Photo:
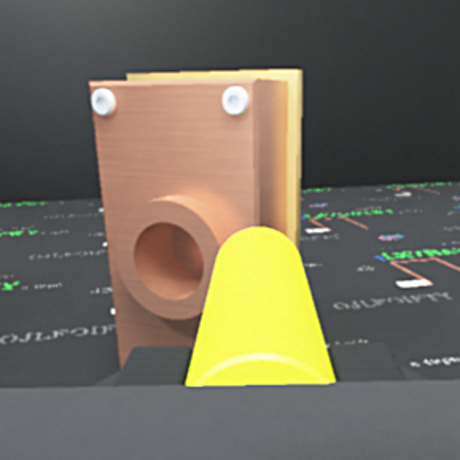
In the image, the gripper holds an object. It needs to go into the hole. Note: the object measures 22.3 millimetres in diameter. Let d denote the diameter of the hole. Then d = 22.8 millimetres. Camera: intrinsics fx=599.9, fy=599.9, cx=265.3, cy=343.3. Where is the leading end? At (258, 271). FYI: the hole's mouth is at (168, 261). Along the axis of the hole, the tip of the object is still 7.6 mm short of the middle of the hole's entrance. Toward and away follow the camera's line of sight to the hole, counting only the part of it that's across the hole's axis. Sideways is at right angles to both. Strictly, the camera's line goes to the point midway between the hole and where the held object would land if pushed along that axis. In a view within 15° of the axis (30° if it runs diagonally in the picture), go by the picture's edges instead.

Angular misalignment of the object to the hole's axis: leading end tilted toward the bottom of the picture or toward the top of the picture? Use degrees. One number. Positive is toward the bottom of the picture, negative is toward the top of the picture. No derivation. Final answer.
-11
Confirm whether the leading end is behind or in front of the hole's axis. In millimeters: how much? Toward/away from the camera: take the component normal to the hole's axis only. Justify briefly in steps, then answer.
Leading end at (258, 271), hole at (168, 261)
Gap along the axis ≈ 7.6 mm
Pushed straight in, it lands at (268, 264)
Its miss has a component of 86.7 px toward the viewer
Scale that way ≈ 3.13 px/mm
Offset = 86.7 / 3.13 = 27.7 mm
Answer: in front, 27.7 mm
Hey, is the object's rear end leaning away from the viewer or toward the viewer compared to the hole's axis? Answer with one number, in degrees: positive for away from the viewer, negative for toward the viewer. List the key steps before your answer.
Leading end at (258, 271)
50 mm back along its center line: (260, 342)
If it were straight, that would be at (161, 337)
The difference has a component of 72.5 px toward the viewer
At about 4.57 px/mm, that's 72.5 / 4.57 = 15.9 mm
Its rear end leans asin(15.9 / 50) = 19° that way, so its leading end points away from the viewer
Answer: -19
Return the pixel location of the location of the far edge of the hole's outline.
(140, 278)
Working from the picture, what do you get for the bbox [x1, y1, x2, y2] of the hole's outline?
[133, 222, 203, 299]
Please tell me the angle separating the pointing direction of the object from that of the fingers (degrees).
0 degrees
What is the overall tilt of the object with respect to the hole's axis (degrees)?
22 degrees
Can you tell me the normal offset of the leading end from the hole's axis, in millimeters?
31.1 mm
